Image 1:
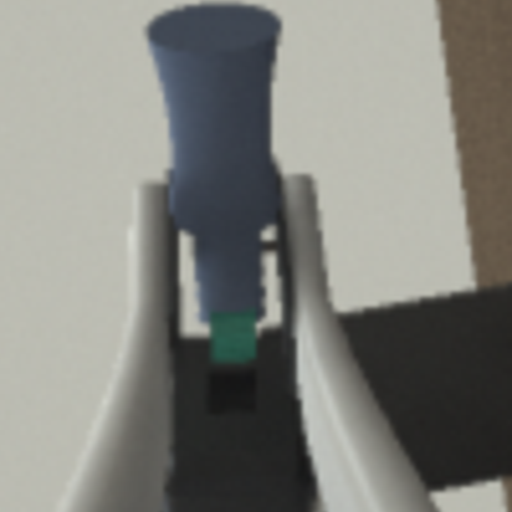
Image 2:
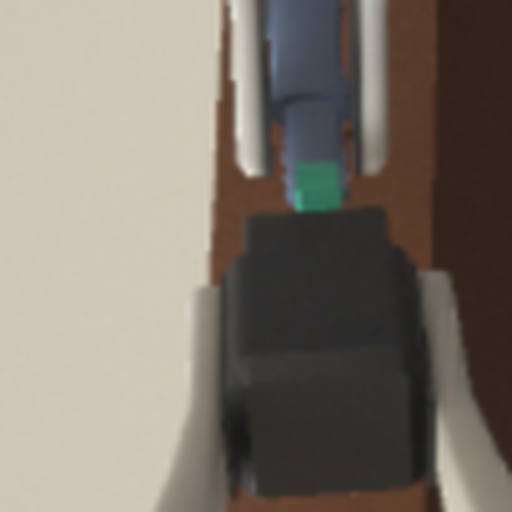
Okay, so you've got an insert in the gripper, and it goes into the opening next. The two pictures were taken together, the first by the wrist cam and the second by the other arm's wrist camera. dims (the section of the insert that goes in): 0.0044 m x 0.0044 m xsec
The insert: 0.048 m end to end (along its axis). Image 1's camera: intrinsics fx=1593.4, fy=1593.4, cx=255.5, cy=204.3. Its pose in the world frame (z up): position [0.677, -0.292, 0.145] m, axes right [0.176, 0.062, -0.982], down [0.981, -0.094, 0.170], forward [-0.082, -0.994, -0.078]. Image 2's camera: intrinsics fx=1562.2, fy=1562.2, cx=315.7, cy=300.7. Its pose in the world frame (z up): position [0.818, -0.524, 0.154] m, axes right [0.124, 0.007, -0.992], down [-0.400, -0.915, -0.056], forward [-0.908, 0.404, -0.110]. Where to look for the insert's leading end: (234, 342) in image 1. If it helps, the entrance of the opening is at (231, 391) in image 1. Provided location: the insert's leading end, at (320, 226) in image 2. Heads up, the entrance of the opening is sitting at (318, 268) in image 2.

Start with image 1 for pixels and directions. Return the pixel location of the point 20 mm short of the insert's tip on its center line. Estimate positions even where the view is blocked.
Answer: (226, 233)

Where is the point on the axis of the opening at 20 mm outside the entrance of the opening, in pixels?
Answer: (225, 294)

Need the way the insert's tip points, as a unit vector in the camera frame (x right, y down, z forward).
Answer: [0.02, 0.56, 0.83]

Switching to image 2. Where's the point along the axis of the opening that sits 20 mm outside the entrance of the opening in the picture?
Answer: (311, 156)

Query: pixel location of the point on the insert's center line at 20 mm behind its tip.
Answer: (312, 124)

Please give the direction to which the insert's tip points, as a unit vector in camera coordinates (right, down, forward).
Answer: [0.04, 0.60, -0.80]

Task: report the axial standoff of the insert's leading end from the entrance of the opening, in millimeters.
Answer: 8.6

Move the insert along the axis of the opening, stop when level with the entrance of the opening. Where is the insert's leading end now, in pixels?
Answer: (324, 277)

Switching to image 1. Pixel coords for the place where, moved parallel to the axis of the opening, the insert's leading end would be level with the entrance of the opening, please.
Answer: (236, 381)
